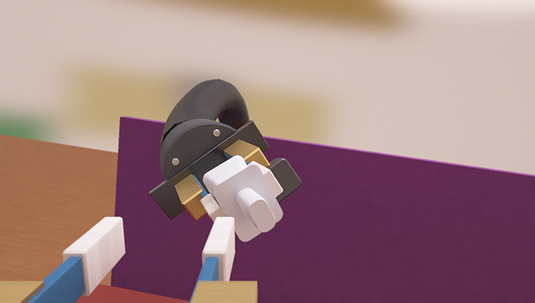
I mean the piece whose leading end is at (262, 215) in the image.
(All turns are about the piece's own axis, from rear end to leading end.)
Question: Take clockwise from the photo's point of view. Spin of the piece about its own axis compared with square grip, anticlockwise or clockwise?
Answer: clockwise
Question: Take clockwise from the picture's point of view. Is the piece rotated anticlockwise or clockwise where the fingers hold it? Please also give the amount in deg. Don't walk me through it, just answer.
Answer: 5° clockwise
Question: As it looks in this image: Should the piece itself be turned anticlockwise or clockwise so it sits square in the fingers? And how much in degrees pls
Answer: 5° anticlockwise
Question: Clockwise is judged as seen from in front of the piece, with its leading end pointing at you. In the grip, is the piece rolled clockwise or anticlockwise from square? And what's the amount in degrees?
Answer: 5° clockwise
